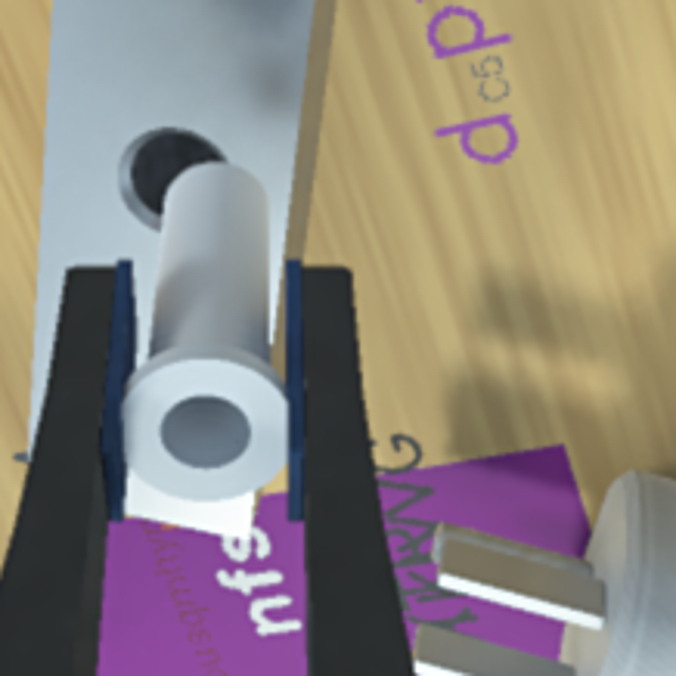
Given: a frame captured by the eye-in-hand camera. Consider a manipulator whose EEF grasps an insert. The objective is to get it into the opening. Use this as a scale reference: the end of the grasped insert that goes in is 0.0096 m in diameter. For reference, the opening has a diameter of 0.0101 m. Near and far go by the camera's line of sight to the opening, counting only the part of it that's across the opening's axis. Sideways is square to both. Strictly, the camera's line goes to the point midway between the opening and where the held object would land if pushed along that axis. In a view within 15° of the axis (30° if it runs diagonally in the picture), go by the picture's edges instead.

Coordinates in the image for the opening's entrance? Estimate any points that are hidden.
(176, 182)
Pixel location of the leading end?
(217, 208)
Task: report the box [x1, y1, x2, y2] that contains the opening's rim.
[127, 137, 224, 227]
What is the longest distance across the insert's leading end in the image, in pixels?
105 px
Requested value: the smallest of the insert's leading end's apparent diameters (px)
90 px
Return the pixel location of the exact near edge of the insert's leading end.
(238, 166)
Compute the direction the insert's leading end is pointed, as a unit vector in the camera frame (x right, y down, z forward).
[0.00, -0.43, 0.90]
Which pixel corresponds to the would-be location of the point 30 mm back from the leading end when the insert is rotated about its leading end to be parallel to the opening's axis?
(131, 391)
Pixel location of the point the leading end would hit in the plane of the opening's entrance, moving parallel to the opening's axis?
(246, 144)
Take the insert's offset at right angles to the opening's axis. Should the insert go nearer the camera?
No
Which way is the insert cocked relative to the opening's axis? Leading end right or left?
left
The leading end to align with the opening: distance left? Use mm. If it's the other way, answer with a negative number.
4.6
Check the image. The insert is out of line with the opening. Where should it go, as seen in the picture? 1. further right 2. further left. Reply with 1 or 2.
2
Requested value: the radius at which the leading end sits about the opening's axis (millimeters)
8.8 mm
